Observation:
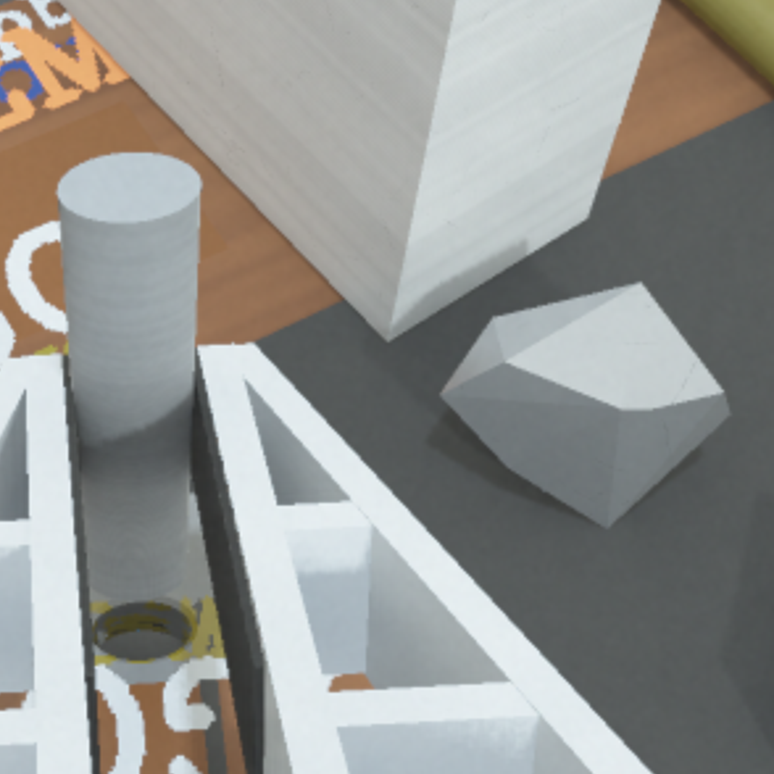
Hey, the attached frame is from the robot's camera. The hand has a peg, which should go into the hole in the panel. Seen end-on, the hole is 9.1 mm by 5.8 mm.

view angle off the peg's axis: 26.5°
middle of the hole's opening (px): x=141, y=628
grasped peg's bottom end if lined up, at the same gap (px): x=140, y=577
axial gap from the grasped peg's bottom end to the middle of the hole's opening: 10.4 mm
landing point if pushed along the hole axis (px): x=136, y=623
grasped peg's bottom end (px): x=135, y=572
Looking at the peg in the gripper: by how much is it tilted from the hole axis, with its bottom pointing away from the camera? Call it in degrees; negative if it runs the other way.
0.0
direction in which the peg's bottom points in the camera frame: [0.06, 0.55, 0.84]
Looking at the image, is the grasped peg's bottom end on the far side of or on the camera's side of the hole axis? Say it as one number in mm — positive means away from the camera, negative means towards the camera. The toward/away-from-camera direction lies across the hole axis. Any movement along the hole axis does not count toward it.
0.5
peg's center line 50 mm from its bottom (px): x=129, y=206
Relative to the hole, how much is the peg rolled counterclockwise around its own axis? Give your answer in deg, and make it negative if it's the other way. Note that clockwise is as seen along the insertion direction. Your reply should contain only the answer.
0.0
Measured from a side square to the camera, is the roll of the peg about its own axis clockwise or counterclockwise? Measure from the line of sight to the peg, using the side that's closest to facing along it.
counterclockwise
